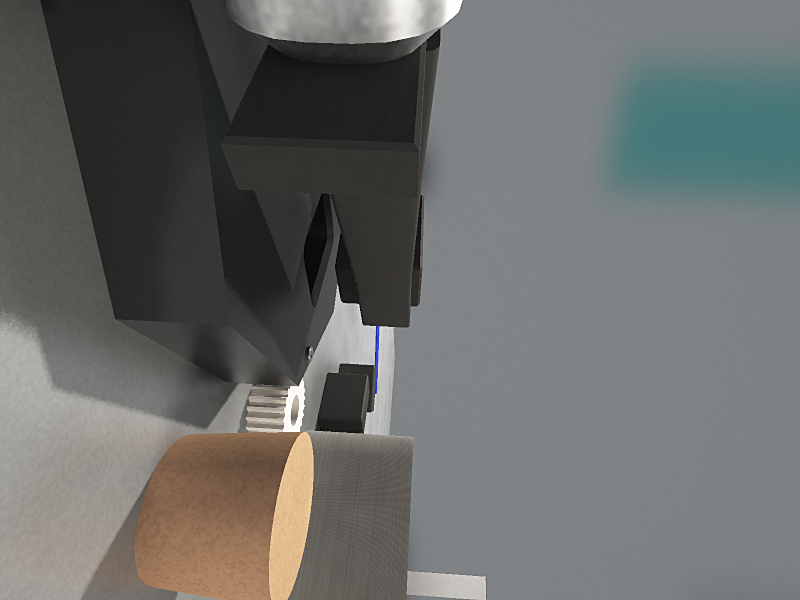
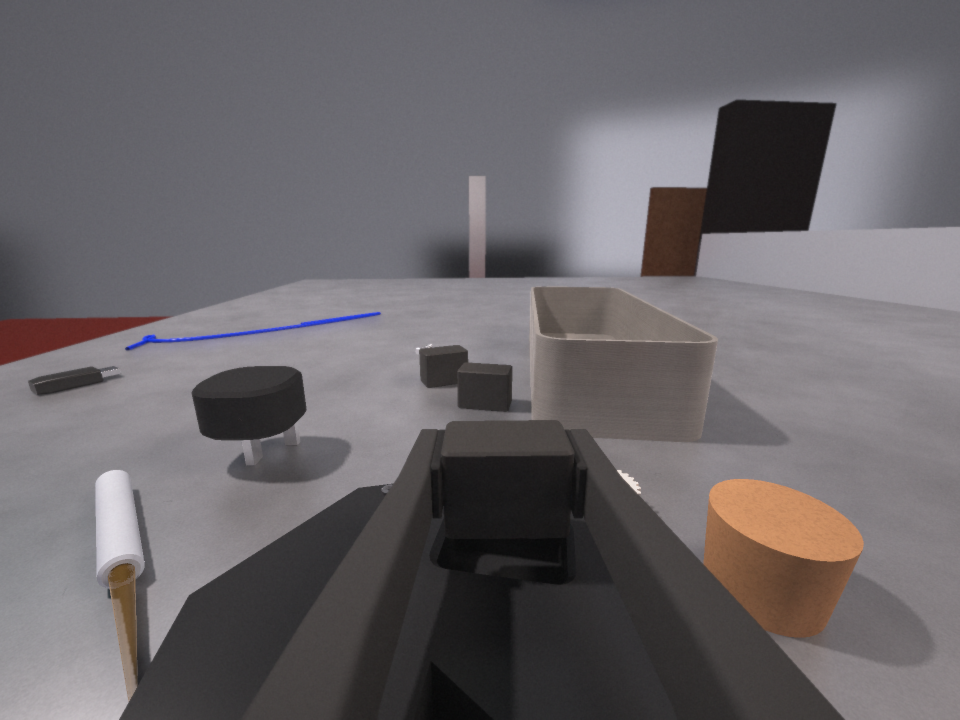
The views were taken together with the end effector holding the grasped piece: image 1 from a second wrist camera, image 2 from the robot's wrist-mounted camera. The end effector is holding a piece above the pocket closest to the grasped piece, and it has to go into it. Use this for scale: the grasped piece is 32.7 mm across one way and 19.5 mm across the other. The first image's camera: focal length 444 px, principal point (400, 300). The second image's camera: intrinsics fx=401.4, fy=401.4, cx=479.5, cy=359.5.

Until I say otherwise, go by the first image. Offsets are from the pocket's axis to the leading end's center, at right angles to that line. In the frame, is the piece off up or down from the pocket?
down
